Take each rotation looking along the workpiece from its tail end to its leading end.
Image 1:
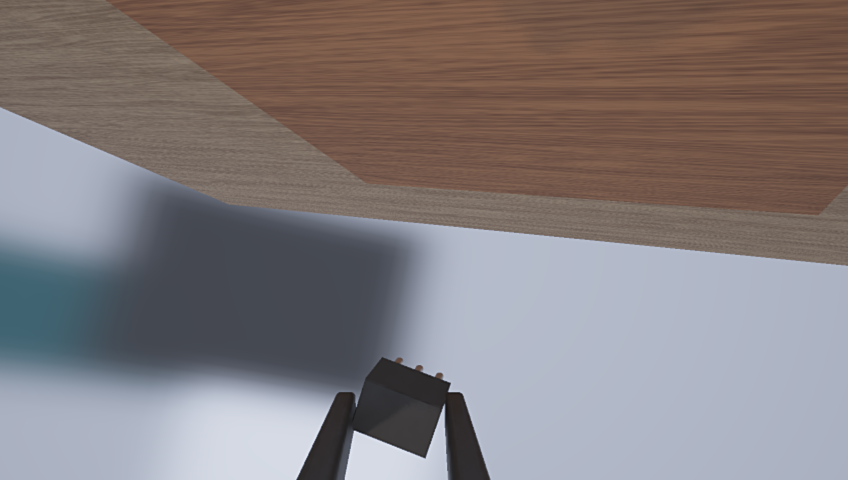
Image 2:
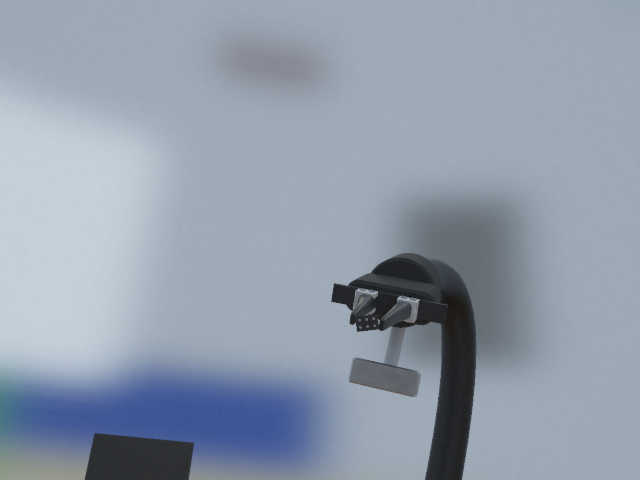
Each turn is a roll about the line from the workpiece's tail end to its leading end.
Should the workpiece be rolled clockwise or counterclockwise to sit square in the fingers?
counterclockwise
